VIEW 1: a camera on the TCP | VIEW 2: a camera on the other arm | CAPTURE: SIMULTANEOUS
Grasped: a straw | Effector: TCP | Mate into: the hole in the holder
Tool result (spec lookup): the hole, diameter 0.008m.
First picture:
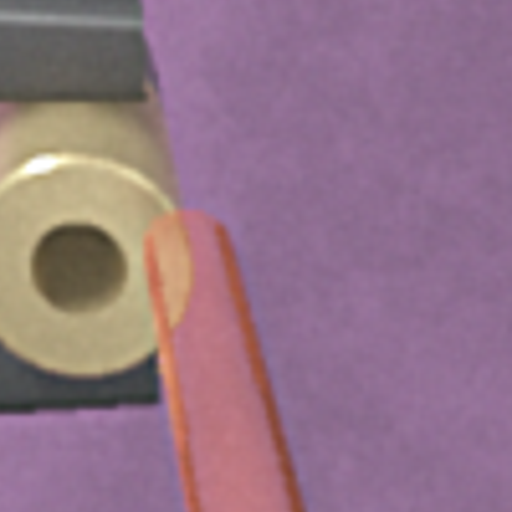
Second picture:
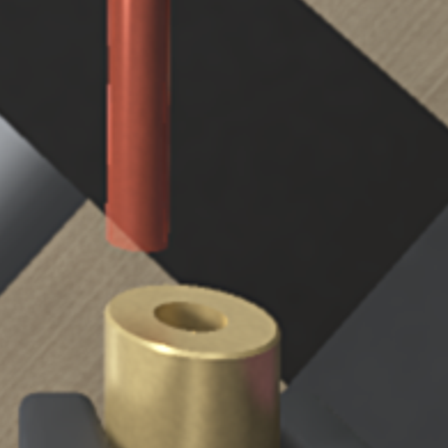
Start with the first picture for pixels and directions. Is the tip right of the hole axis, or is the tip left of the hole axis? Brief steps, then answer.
Tip at (188, 252), hole at (78, 268)
Gap along the axis ≈ 5.5 mm
Pushed straight in, it lands at (183, 225)
Its miss has a component of 109.0 px right
Scale that way ≈ 12.3 px/mm
Offset = 109.0 / 12.3 = 8.9 mm
=> right
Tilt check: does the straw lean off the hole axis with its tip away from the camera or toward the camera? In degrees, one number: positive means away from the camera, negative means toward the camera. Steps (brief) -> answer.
If it were straight, the straw would be seen about 23° from end-on
It's seen about 24° from end-on
Its tail end leans 24 - 23 = 1° away from the camera, so its tip points toward the camera
=> -1
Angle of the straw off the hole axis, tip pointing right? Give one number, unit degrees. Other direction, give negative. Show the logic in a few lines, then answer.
Tip at (188, 252)
30 mm back along its center line: (230, 442)
If it were straight, that would be at (223, 437)
The difference has a component of 6.0 px right
At about 15.49 px/mm, that's 6.0 / 15.49 = 0.4 mm
Its tail end leans asin(0.4 / 30) = 1° that way, so its tip points left
=> -1
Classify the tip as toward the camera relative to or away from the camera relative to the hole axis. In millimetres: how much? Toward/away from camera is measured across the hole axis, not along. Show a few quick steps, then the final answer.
The first picture: tip at (188, 252), hole at (78, 268)
The second picture: tip at (137, 241), hole at (190, 316)
Let g be the gap along the axis, d the offset away from the first picture's camera, and s the offset to the right in the first picture
s ≈ 8.9 mm
In the first picture it looks -1.1 mm out along the axis: 0.39 g + 0.92 d - 0.05 s = -1.1
In the second picture it looks 7.7 mm out along the axis: 0.93 g + 0.14 d + 0.35 s = 7.7
Solving: g = 5.4 mm, d = -3.0 mm
=> toward, 3.0 mm
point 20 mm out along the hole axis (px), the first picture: (86, 381)
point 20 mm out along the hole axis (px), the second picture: (190, 140)
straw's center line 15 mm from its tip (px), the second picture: (138, 118)
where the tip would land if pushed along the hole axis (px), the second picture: (137, 286)
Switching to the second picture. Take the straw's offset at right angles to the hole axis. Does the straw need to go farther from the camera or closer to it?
Closer to the camera, by 7.2 mm.
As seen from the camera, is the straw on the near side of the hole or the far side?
far
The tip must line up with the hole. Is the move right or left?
right
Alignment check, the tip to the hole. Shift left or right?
right
